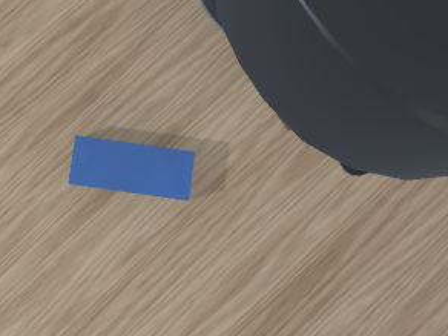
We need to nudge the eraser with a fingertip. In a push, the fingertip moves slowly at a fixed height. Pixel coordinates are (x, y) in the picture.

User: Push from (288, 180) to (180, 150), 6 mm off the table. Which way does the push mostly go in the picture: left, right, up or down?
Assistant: left

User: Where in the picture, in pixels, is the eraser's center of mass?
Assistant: (131, 168)

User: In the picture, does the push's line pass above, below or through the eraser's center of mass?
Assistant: Above it

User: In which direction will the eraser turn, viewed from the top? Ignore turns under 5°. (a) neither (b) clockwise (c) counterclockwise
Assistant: c
